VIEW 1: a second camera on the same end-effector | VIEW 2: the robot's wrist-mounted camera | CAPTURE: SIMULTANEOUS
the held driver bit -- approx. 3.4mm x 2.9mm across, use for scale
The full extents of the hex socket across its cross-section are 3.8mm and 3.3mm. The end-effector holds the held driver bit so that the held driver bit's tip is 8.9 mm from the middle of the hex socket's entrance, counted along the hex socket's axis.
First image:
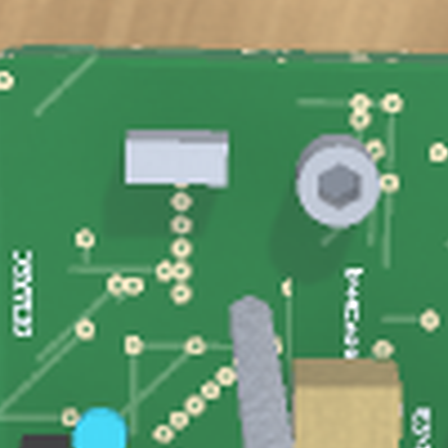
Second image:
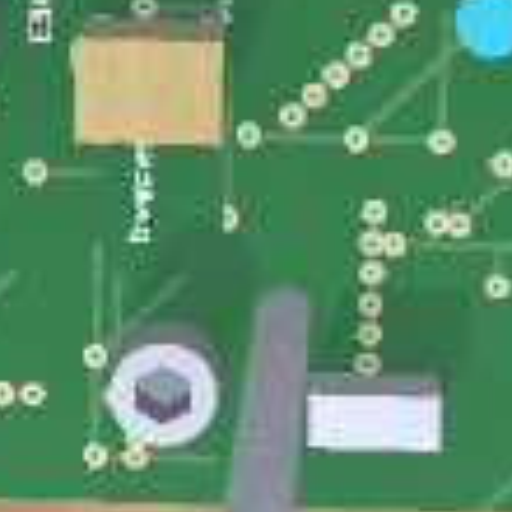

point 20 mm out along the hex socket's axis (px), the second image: (148, 510)
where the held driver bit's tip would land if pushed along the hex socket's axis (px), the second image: (283, 271)
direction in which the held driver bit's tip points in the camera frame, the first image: [-0.08, -0.31, 0.95]
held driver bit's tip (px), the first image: (249, 314)
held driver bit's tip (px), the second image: (284, 312)
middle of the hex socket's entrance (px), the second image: (163, 395)
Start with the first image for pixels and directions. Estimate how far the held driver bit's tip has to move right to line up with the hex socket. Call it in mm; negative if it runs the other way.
7.2
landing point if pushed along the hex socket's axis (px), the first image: (248, 281)
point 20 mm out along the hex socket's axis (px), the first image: (354, 253)
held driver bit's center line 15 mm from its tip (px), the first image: (260, 386)
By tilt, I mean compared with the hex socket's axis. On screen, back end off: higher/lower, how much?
Lower, 2.1°
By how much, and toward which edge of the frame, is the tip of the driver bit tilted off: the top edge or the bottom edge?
2.1° toward the top edge
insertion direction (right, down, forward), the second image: [0.01, -0.22, 0.97]
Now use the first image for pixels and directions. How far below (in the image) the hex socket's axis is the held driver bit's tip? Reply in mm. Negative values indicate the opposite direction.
7.8
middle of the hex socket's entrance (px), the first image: (339, 186)
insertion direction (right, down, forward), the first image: [-0.04, -0.27, 0.96]
